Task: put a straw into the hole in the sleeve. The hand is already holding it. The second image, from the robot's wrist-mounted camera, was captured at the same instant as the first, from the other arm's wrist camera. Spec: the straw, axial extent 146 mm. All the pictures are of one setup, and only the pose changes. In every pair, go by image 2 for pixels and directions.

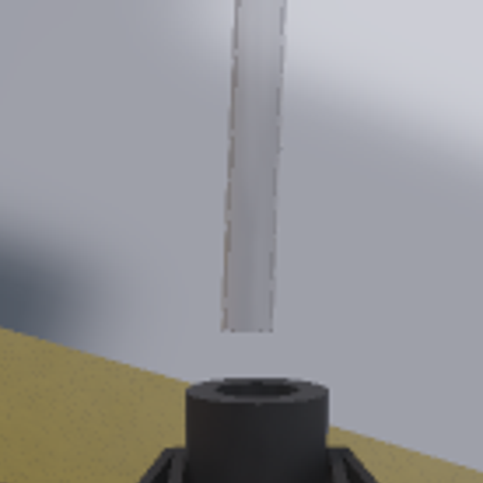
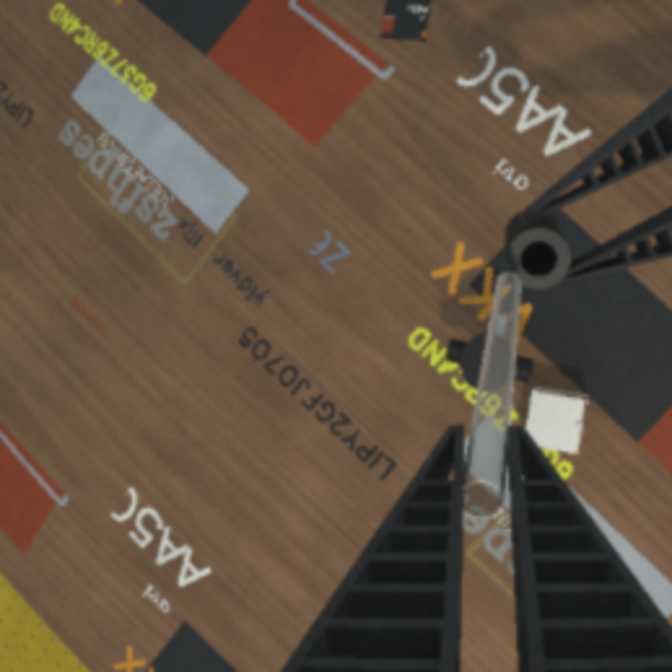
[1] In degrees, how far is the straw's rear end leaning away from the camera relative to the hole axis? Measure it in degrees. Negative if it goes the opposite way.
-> -1
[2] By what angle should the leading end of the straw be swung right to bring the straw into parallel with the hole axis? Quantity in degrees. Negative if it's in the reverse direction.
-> -4
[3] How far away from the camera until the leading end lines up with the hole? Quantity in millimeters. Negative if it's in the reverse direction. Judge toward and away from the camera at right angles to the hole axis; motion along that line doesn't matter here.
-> -4.7
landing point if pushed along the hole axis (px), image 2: (508, 277)
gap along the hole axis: 7.6 mm

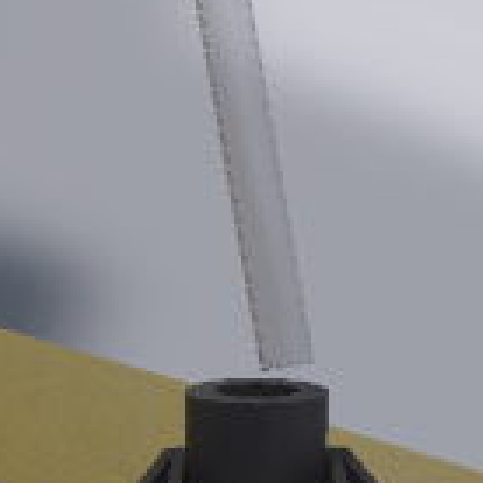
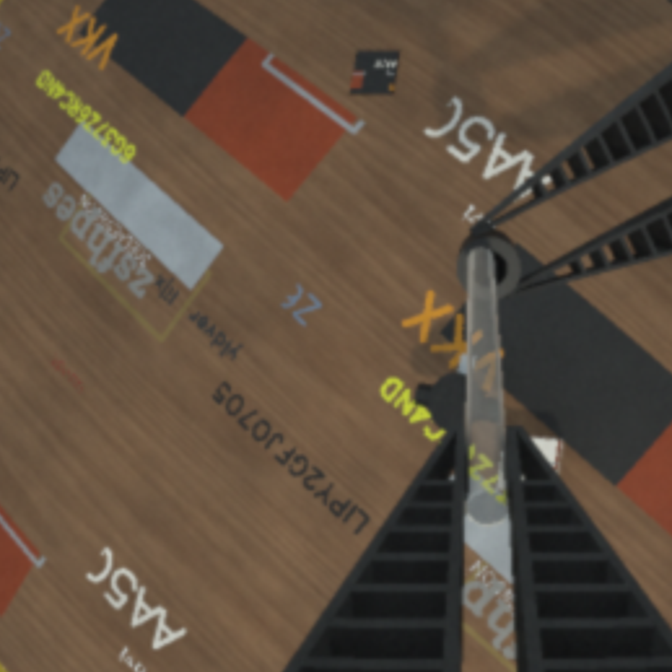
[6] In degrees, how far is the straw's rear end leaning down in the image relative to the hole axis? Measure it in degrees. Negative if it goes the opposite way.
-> 11
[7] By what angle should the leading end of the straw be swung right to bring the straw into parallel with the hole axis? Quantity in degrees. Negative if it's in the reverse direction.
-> 0
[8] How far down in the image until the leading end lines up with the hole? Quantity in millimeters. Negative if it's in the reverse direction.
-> 4.0
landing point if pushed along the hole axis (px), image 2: (480, 257)
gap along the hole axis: 3.8 mm

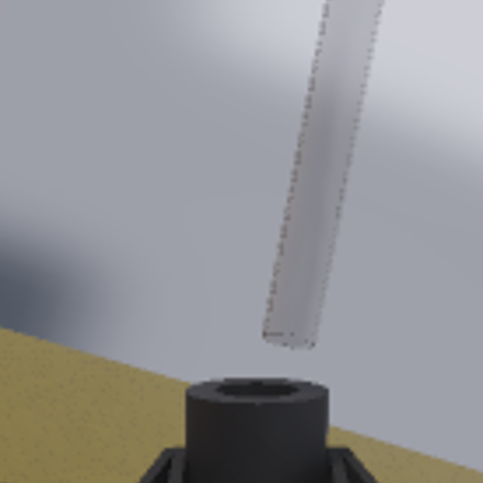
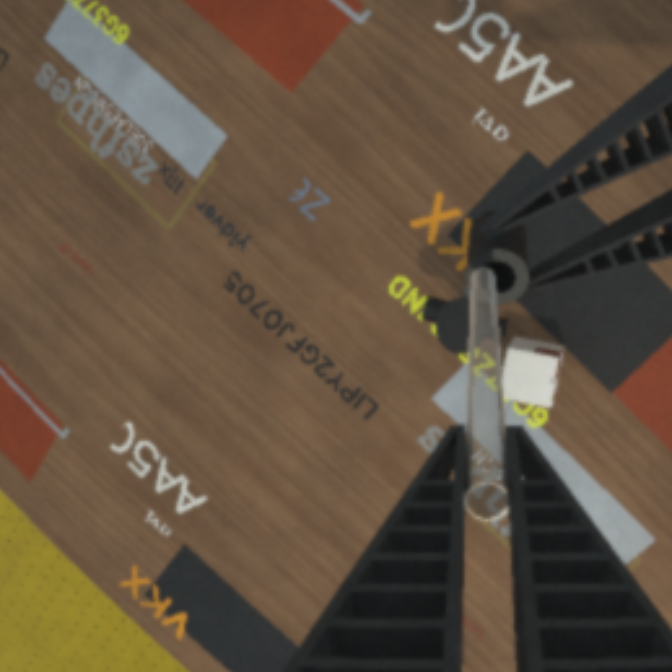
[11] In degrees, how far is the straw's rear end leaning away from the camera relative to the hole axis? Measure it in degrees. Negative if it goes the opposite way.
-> -12
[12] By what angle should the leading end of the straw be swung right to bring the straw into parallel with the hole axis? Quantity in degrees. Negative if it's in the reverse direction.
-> 1
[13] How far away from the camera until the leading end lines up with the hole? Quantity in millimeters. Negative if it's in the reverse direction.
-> 3.1
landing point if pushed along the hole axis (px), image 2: (483, 269)
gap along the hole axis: 7.3 mm

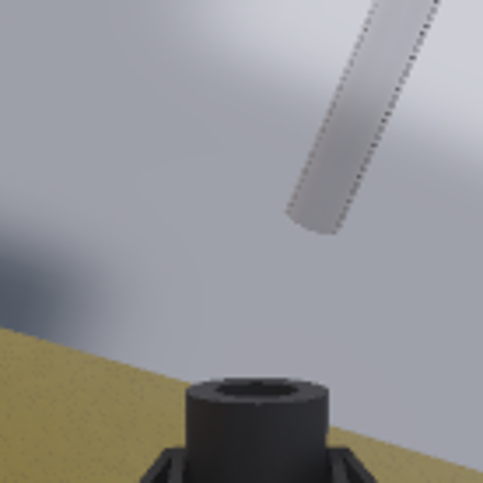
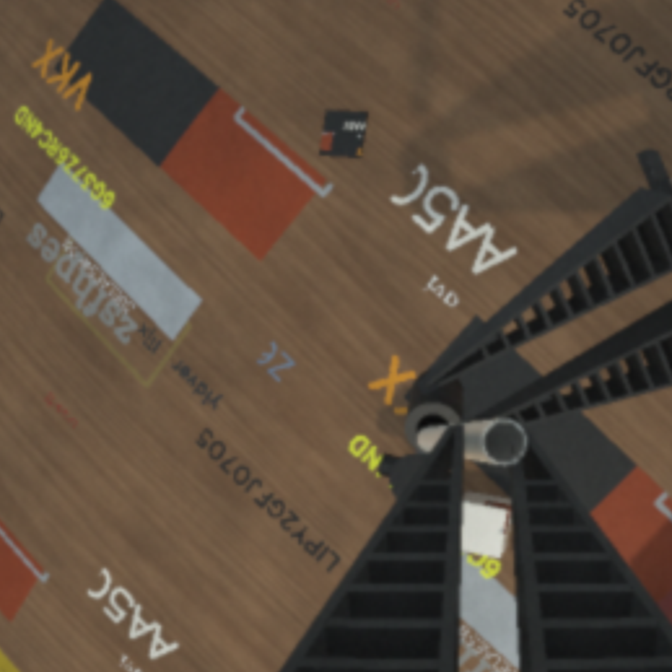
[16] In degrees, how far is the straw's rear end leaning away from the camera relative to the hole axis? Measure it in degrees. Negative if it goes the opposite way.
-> -28
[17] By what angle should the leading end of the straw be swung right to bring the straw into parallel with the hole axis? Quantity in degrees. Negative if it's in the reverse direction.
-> 5
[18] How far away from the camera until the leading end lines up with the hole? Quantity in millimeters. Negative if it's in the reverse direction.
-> 9.1
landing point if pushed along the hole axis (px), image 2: (433, 407)
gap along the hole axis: 26.4 mm

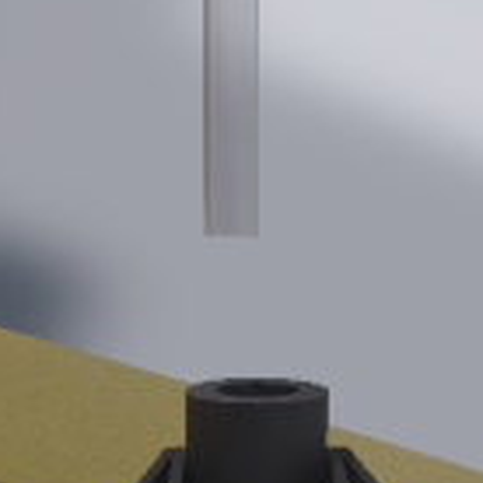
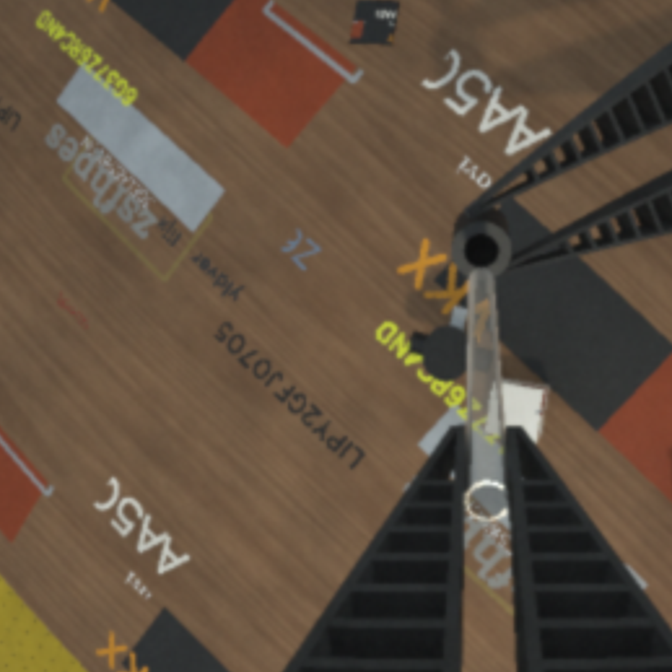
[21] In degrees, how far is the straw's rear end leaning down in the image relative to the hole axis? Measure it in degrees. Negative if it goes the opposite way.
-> 0
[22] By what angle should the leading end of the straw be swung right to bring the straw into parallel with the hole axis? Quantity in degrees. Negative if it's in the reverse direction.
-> 0
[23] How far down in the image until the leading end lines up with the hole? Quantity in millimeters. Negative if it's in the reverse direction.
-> -4.4
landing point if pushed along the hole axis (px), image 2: (481, 262)
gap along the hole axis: 23.9 mm
